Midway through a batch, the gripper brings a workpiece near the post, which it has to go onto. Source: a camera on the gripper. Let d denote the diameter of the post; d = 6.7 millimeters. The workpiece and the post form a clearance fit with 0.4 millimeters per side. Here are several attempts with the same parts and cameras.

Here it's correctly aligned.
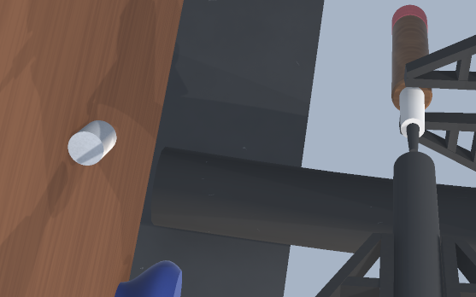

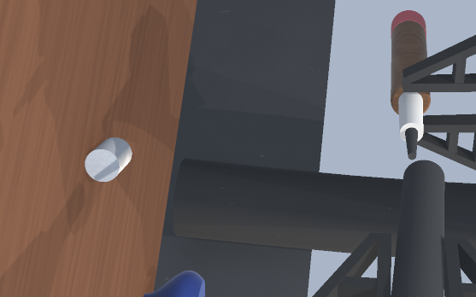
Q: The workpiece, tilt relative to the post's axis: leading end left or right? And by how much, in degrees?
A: 3.0° right

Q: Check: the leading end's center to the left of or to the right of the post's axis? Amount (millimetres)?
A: 2.6 mm right

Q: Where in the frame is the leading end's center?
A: (424, 177)

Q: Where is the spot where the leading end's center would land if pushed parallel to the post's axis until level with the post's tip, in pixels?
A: (422, 154)

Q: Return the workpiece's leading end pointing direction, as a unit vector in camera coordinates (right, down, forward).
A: [0.11, -0.55, 0.83]

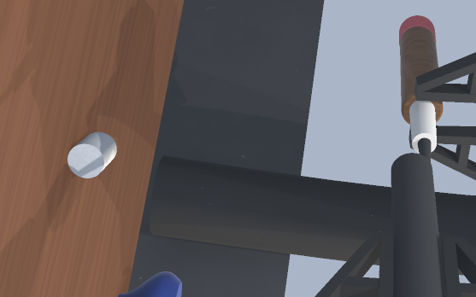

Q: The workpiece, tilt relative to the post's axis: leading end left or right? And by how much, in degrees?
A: 0.5° left

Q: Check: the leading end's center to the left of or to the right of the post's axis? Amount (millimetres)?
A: 3.3 mm left

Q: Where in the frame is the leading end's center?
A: (411, 169)

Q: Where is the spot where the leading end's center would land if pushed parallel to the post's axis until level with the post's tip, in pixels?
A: (411, 168)

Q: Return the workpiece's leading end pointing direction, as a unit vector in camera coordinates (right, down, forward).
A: [0.04, -0.61, 0.79]

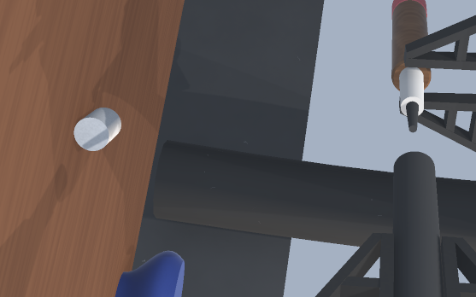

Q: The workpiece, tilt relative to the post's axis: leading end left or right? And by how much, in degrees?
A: 0.0°

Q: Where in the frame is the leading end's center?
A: (414, 168)

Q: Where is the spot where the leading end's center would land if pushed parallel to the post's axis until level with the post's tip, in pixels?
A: (413, 134)

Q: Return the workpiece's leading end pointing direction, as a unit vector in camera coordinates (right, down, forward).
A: [0.05, -0.62, 0.78]

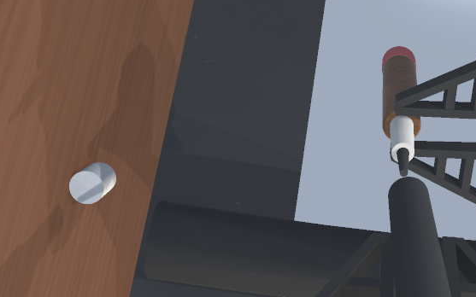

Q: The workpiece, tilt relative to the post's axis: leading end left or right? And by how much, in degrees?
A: 1.9° left

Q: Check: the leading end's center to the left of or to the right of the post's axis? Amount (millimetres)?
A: 0.8 mm right

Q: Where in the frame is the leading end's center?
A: (408, 195)

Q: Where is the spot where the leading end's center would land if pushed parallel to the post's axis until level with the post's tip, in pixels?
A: (406, 169)

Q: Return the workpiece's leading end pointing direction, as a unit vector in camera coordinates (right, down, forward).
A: [0.02, -0.41, 0.91]

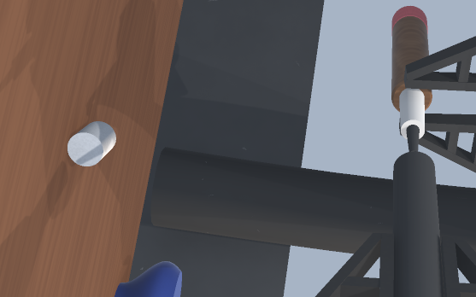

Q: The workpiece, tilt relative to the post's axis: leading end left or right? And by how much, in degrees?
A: 0.0°

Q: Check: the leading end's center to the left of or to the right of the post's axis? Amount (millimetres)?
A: 0.0 mm

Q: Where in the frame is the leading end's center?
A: (414, 168)

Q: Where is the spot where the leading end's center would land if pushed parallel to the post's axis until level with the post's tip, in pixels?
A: (413, 153)

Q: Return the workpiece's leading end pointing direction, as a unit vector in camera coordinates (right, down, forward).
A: [0.05, -0.62, 0.78]

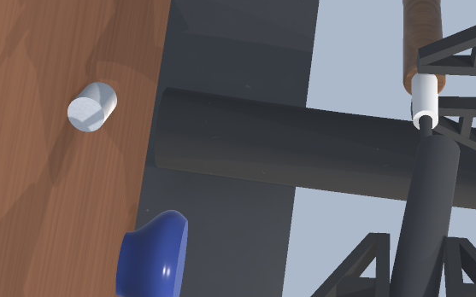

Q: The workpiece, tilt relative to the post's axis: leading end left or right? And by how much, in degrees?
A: 8.9° right

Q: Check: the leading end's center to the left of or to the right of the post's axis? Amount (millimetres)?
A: 2.7 mm right

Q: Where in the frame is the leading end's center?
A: (438, 149)

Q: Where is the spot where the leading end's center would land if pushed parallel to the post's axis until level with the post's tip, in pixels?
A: (438, 143)

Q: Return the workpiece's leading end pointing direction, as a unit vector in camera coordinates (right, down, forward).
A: [0.20, -0.75, 0.63]

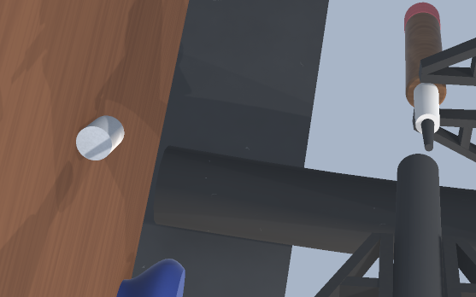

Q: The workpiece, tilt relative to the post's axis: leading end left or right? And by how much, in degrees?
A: 0.9° right

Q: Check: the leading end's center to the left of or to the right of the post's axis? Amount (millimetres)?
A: 2.8 mm left

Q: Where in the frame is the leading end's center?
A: (417, 170)

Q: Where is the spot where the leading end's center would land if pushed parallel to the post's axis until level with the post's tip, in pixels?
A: (417, 154)

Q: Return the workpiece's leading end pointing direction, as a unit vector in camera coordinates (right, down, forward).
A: [0.07, -0.60, 0.80]
